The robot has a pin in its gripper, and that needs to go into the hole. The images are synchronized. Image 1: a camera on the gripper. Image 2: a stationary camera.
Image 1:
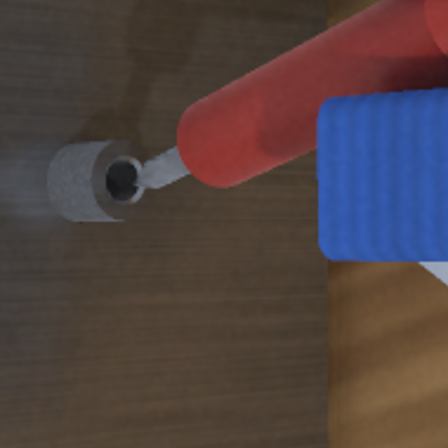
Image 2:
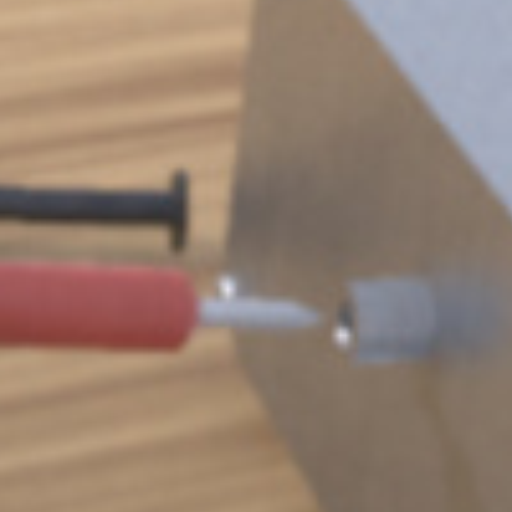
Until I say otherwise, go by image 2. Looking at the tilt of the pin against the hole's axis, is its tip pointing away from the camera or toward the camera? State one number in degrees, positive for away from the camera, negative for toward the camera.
14.4
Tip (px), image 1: x=135, y=183
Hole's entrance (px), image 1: x=125, y=180
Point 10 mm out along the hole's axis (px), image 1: x=194, y=177
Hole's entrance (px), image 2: x=345, y=322
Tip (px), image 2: x=324, y=318
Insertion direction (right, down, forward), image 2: [0.98, -0.01, 0.21]
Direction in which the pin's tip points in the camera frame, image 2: [0.89, 0.08, 0.44]
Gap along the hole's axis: 2 mm
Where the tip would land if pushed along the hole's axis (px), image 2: x=345, y=317
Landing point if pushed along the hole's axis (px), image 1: x=122, y=184

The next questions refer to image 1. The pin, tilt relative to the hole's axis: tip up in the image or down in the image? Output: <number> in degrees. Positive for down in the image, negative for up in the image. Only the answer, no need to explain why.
11.4

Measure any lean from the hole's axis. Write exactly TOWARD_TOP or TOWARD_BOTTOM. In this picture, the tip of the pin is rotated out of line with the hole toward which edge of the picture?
TOWARD_BOTTOM
